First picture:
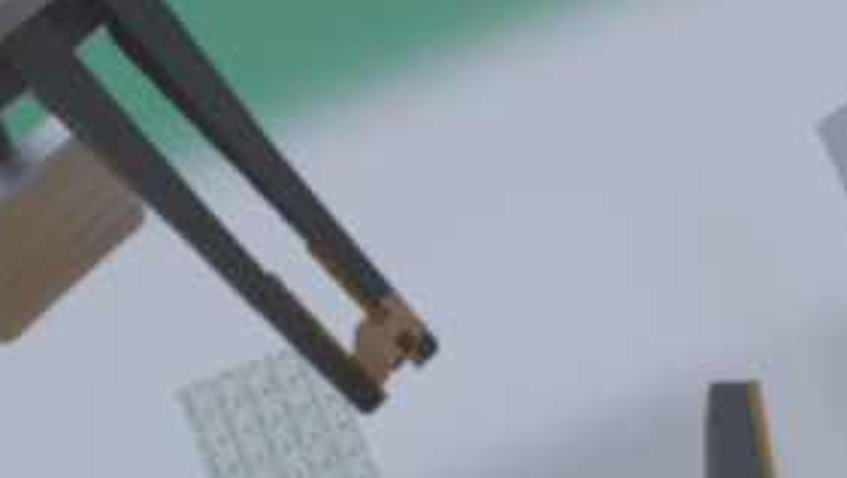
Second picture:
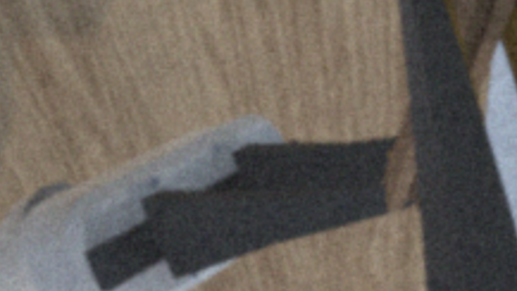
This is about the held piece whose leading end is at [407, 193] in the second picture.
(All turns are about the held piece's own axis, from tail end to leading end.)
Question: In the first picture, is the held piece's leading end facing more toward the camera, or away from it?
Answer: Toward
